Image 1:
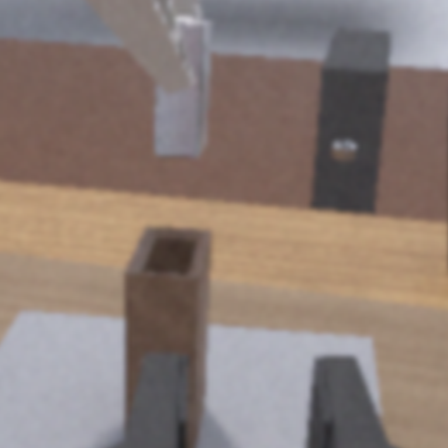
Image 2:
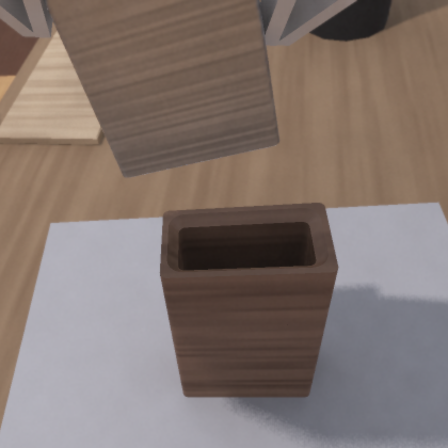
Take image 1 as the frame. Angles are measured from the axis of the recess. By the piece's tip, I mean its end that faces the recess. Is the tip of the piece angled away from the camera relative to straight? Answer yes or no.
no
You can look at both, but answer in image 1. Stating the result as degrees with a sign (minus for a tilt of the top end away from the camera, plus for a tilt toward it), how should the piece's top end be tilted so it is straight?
+9°
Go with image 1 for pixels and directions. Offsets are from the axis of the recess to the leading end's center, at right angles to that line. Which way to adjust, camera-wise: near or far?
Near.
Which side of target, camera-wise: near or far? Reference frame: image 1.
Far.
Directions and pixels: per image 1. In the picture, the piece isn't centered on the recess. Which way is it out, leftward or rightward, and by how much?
Rightward, 2.0 mm
